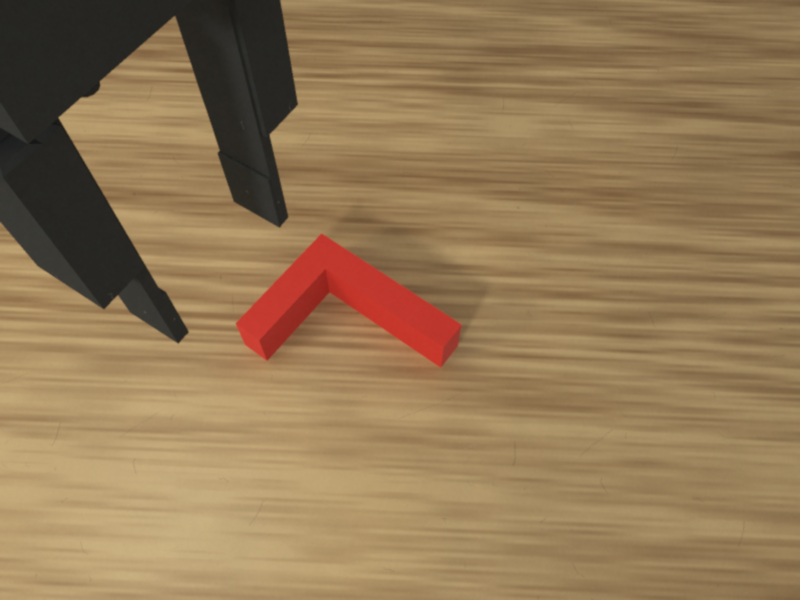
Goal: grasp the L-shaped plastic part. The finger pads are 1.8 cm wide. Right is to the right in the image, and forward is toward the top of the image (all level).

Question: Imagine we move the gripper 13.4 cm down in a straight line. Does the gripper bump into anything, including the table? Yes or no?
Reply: No
